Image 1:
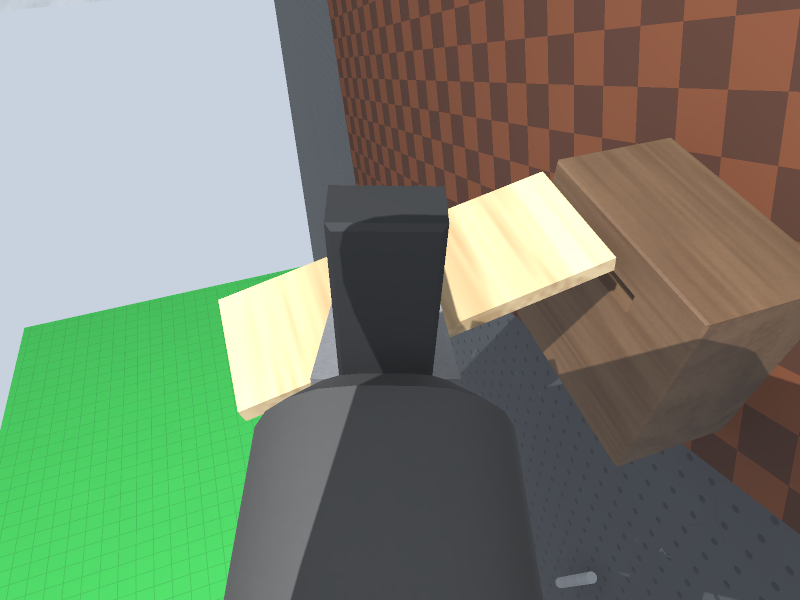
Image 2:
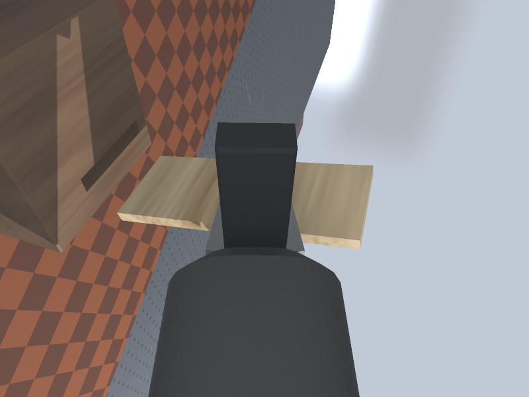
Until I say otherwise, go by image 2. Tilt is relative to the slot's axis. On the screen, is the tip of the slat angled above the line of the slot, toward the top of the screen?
No
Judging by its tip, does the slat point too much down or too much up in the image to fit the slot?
down
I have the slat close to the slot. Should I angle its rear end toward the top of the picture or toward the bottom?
Bottom
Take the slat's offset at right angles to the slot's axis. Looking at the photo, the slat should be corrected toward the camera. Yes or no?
Yes
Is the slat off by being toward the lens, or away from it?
Away from the lens, 10.3 mm.
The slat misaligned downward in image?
Yes
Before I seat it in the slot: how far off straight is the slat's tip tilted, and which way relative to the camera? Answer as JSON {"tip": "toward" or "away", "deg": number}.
{"tip": "away", "deg": 10}
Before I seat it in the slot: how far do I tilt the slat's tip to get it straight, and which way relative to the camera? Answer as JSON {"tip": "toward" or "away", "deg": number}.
{"tip": "toward", "deg": 10}
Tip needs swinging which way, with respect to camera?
Toward the camera.
